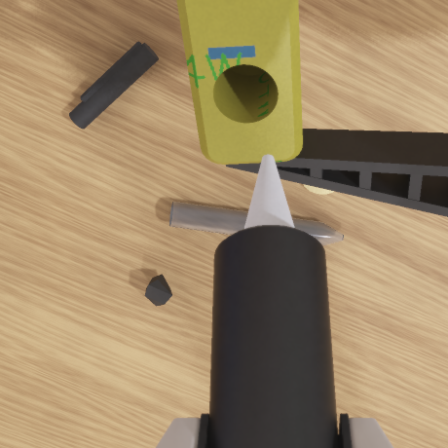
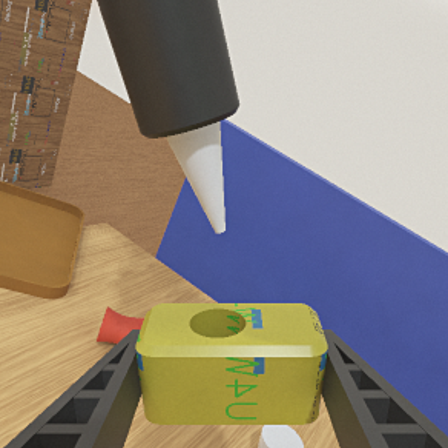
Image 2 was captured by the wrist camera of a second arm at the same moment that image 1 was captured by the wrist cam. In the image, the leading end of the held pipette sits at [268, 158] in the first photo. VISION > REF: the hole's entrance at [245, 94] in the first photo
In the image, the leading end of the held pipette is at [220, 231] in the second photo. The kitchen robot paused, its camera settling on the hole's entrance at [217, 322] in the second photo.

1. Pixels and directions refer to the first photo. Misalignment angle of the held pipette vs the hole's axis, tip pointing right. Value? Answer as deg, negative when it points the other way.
-2

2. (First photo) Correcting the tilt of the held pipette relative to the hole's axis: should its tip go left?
No

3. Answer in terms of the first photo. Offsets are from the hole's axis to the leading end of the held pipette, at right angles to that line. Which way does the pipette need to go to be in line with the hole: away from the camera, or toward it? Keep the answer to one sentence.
It needs to go away from the camera.

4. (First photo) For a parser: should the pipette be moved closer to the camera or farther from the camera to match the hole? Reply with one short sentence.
It should be moved farther from the camera.

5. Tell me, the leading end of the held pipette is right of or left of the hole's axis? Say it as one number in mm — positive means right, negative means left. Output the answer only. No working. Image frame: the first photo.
+5.1

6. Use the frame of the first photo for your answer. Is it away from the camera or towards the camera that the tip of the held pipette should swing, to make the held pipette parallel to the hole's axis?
Away

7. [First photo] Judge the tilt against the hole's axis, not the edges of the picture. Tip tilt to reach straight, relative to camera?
14° away from the camera.
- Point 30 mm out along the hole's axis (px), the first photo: [241, 175]
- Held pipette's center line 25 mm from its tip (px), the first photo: [270, 267]
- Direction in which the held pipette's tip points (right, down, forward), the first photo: [-0.02, -0.86, 0.51]
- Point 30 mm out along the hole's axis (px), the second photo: [215, 207]
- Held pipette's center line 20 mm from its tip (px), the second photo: [194, 135]
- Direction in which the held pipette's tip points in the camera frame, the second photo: [0.24, 0.82, 0.51]
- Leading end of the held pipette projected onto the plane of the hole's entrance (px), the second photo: [221, 333]
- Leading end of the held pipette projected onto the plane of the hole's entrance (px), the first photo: [268, 88]

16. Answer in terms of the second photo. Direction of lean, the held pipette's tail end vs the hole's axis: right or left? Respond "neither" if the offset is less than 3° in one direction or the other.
Left
